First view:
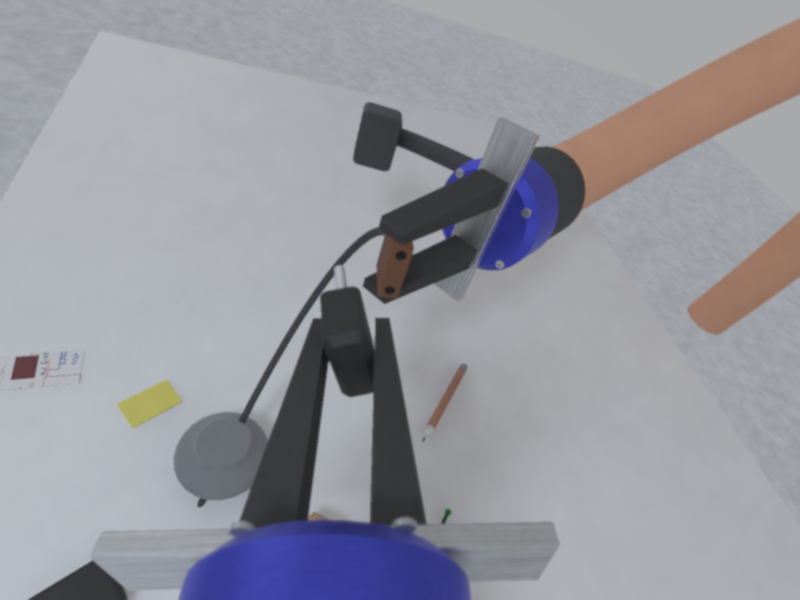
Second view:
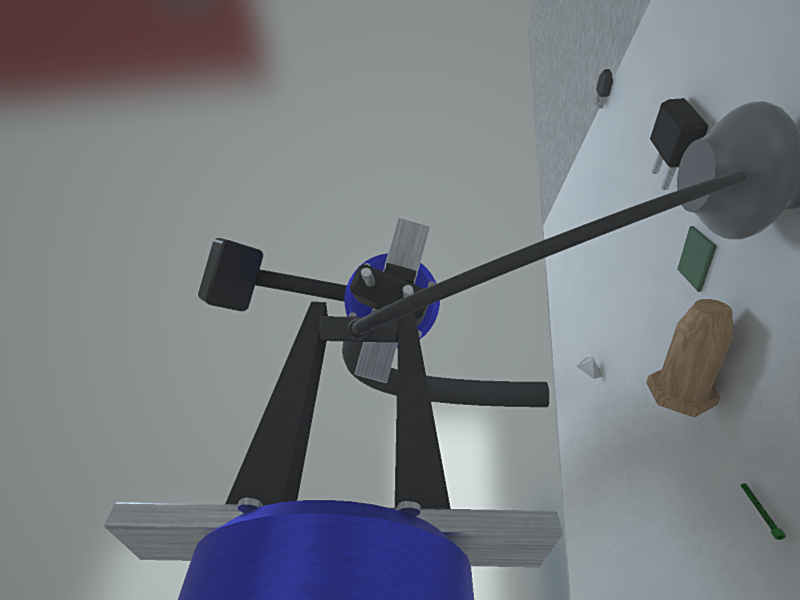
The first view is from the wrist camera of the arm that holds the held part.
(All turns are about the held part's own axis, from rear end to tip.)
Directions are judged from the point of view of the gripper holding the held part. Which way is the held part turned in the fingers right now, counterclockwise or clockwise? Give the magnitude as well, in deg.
Counterclockwise, 7°

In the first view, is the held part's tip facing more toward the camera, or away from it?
Away

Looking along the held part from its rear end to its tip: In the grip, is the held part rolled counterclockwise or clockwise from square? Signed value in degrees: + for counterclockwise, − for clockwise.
7

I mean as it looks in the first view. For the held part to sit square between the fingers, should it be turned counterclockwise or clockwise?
Clockwise

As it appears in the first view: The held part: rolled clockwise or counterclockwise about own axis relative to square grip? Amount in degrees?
Counterclockwise, 7°
